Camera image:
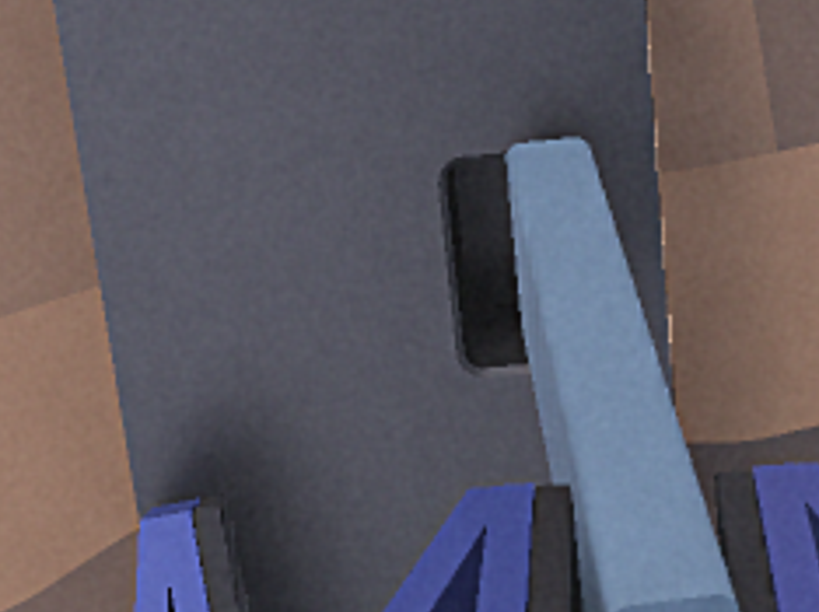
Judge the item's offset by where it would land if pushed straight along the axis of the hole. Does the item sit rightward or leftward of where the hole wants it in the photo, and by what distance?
Rightward, 4.8 mm

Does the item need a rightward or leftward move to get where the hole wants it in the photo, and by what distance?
Leftward, 4.8 mm

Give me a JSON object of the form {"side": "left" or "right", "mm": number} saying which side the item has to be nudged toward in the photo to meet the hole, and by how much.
{"side": "left", "mm": 4.8}

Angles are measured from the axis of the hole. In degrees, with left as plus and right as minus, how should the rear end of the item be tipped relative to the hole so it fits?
+4°

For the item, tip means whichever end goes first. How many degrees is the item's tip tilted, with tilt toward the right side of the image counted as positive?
-4°

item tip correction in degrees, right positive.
4

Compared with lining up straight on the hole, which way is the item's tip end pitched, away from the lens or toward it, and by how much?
Toward the lens, 6°

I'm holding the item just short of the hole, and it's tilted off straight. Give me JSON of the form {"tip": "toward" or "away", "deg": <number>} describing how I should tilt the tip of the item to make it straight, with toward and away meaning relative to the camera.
{"tip": "away", "deg": 6}

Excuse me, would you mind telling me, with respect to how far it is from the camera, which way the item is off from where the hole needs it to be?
Too near the camera

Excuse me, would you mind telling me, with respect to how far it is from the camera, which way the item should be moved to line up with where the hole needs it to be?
Farther from the camera
